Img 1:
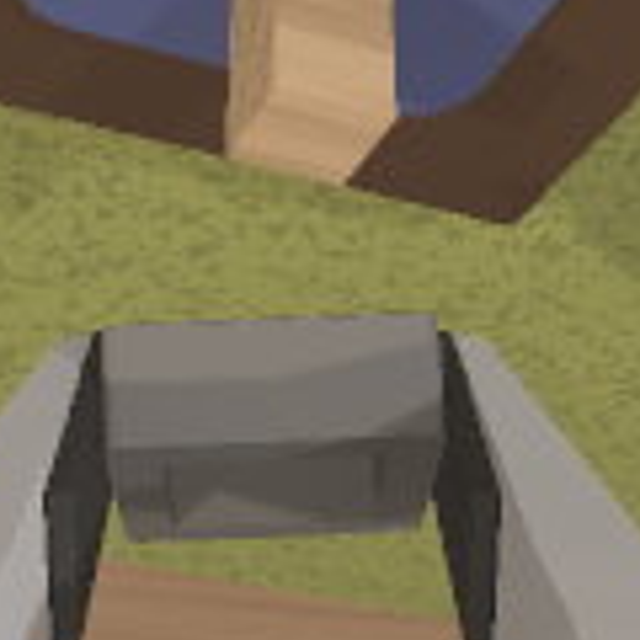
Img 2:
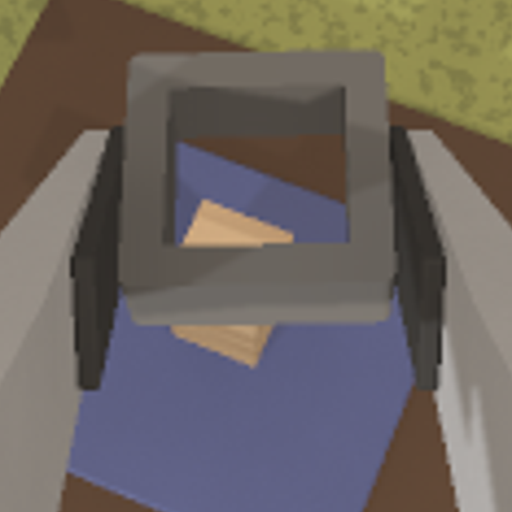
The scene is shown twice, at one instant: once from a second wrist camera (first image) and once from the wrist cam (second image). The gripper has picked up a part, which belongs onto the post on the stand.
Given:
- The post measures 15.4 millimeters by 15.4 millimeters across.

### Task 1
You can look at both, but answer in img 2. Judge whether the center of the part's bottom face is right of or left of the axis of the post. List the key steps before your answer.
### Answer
Leading end at (260, 209), post at (229, 259)
Gap along the axis ≈ 34.6 mm
Pushed straight on, it lands at (258, 288)
Its miss has a component of 28.8 px right
Scale that way ≈ 6.5 px/mm
Offset = 28.8 / 6.5 = 4.4 mm
So: right
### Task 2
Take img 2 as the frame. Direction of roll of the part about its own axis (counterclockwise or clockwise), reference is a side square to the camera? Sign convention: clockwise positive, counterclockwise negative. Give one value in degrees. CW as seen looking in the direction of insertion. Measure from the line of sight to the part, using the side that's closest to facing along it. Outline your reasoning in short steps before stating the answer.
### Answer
Across its leading end, its midline runs from (135, 211) to (387, 206)
Square to the camera, that would run from (135, 221) to (386, 196)
So it's rolled about 5° clockwise
So: 5
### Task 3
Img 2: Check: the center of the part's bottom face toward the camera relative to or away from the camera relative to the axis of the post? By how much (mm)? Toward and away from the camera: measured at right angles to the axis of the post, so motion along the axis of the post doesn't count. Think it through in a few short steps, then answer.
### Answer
Img 2: leading end at (260, 209), post at (229, 259)
Img 1: leading end at (269, 378), post at (310, 138)
Let g be the gap along the axis, d the offset away from img 2's camera, and s the offset to the right in img 2
s ≈ 4.4 mm
In img 2 it looks 6.4 mm out along the axis: 0.32 g + 0.95 d - 0.03 s = 6.4
In img 1 it looks 25.3 mm out along the axis: 0.81 g + 0.58 d - 0.01 s = 25.3
Solving: g = 34.7 mm, d = -4.8 mm
So: 4.8 mm toward
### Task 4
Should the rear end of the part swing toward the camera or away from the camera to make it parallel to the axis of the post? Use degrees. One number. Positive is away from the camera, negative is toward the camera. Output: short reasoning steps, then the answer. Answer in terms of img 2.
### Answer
Leading end at (260, 209)
10 mm back along its center line: (257, 173)
If it were straight, that would be at (261, 181)
The difference has a component of 8.3 px away from the camera
At about 7.41 px/mm, that's 8.3 / 7.41 = 1.1 mm
Its rear end leans asin(1.1 / 10) = 6° that way, so its leading end points toward the camera
So: -6
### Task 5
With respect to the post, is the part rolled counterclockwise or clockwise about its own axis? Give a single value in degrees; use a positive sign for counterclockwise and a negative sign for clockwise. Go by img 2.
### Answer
22
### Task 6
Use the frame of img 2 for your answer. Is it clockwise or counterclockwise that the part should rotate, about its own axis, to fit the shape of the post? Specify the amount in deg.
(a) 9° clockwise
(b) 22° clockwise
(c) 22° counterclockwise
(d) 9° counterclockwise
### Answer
b
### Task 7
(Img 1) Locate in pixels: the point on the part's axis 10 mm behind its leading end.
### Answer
(273, 468)
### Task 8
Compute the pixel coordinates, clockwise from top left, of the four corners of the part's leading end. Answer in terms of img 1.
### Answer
(100, 323), (438, 309), (412, 423), (126, 436)
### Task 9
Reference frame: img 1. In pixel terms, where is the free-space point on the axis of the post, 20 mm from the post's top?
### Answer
(310, 283)
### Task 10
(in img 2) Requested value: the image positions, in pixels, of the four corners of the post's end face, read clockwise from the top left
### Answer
(203, 199), (294, 234), (256, 321), (163, 284)
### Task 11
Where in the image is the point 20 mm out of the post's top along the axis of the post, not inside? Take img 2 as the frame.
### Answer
(228, 214)
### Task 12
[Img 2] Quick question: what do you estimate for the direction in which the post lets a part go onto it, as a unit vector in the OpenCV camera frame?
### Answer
[-0.01, 0.44, 0.90]
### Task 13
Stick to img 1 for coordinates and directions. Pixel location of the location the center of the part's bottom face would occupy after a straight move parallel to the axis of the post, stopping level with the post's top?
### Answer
(272, 114)
